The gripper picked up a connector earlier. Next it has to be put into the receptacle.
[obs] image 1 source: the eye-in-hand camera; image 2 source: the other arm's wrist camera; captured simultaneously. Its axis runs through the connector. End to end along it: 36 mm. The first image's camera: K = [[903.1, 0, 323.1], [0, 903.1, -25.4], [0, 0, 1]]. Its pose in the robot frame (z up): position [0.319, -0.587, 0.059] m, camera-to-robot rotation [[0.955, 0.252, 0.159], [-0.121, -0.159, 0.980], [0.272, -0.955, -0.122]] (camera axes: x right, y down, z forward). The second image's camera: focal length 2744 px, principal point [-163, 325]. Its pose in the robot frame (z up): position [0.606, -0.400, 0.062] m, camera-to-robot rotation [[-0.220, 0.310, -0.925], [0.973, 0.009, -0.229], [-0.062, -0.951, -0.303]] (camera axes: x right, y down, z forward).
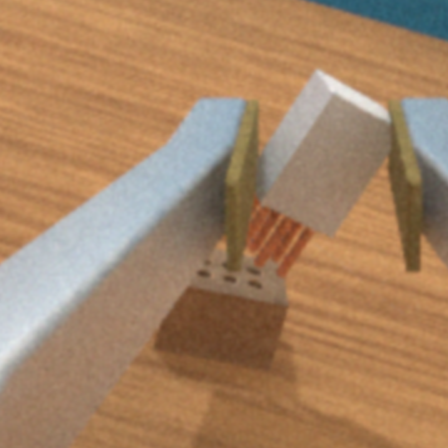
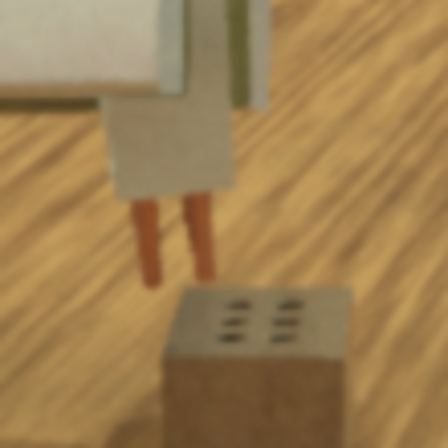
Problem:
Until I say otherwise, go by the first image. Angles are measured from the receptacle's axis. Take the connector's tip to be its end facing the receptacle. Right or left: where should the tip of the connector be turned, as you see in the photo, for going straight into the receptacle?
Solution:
right

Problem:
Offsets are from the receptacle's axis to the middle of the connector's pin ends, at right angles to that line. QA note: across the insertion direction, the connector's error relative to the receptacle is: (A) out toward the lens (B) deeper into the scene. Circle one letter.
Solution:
A

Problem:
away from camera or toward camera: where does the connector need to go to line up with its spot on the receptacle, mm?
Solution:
away from camera, 7.7 mm

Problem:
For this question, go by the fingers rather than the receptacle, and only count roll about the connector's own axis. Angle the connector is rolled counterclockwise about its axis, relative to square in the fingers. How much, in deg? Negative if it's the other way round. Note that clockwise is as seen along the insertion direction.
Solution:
20

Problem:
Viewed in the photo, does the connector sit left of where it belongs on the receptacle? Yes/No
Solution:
No

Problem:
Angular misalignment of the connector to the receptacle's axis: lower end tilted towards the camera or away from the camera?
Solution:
Towards

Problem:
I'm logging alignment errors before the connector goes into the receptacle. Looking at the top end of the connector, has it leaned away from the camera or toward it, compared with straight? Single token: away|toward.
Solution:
away

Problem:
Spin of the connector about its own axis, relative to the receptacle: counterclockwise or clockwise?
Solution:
Counterclockwise
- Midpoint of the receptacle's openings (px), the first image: [229, 272]
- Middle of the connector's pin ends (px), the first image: [254, 257]
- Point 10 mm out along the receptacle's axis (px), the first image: [243, 224]
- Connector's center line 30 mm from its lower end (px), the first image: [343, 124]
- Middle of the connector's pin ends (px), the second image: [173, 251]
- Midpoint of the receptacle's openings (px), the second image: [260, 320]
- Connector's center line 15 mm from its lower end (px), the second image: [164, 120]
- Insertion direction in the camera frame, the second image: [0.06, 0.95, 0.30]
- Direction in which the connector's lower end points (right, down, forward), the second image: [0.13, 0.81, 0.57]
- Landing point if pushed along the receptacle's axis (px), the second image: [175, 327]
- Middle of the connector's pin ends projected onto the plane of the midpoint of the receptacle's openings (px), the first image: [243, 295]

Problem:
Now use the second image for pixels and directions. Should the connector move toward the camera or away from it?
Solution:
away

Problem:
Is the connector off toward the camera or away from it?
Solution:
toward

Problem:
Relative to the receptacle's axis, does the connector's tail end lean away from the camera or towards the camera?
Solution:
Towards

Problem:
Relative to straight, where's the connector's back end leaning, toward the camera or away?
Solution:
It's leaning toward the camera.

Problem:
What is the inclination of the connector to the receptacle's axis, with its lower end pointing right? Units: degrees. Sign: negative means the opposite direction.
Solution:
2
